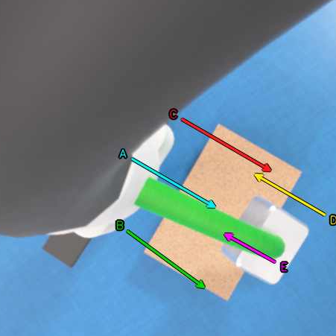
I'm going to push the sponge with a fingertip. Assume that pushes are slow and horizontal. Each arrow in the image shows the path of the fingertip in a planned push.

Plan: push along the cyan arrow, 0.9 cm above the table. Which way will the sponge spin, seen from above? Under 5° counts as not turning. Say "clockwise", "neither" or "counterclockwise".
neither
